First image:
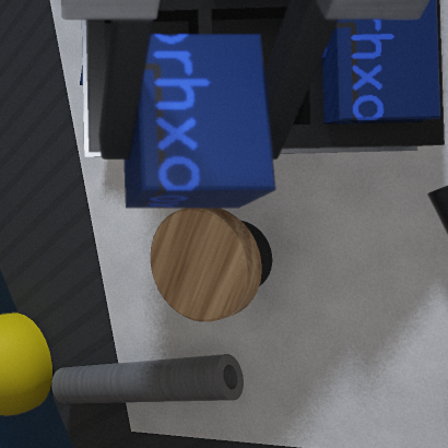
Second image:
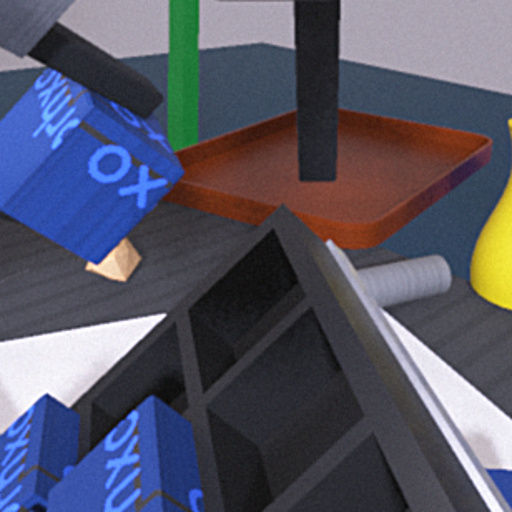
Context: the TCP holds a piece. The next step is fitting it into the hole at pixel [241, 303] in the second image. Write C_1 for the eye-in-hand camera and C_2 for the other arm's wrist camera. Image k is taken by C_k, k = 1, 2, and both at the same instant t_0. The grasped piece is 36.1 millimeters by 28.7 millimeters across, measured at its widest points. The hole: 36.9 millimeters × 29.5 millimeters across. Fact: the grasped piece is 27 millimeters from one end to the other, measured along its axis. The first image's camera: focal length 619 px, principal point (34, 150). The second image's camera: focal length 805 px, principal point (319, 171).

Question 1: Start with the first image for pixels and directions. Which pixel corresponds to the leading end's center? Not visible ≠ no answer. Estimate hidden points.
(177, 140)

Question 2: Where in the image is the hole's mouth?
(152, 69)

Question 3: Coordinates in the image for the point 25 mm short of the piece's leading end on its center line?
(202, 110)

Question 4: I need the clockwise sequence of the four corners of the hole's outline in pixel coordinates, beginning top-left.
(103, 12), (198, 9), (200, 126), (106, 128)

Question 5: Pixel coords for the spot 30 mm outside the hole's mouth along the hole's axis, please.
(167, 51)

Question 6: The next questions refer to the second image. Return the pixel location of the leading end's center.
(128, 182)

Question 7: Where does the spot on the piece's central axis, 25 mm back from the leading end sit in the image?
(41, 123)

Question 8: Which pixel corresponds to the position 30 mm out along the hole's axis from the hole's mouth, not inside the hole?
(143, 219)

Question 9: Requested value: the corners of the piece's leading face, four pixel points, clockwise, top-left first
(151, 112), (184, 174), (101, 263), (80, 189)

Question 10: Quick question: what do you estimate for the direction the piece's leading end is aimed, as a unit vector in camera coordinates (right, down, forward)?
[0.62, 0.52, 0.58]

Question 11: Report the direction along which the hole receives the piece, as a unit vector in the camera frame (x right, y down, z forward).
[0.65, 0.65, 0.39]

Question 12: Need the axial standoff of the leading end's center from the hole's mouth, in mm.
32.1 mm

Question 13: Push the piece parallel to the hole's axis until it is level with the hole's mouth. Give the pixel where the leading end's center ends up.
(222, 264)

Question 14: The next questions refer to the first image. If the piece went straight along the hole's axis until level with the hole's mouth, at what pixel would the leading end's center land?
(159, 144)

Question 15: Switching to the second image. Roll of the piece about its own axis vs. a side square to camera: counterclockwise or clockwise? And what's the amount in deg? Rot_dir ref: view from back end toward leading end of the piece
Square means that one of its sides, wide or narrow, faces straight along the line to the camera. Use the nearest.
Clockwise, 16.3 degrees

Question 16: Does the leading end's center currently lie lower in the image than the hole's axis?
No

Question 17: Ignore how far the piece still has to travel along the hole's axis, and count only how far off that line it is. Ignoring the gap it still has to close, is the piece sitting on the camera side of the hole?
No

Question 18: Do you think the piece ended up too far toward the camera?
No

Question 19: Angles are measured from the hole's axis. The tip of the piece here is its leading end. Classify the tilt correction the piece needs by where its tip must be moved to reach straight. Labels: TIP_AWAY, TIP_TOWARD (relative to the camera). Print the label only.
TIP_TOWARD

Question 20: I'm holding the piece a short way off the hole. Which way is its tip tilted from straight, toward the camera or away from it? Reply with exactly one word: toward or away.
away
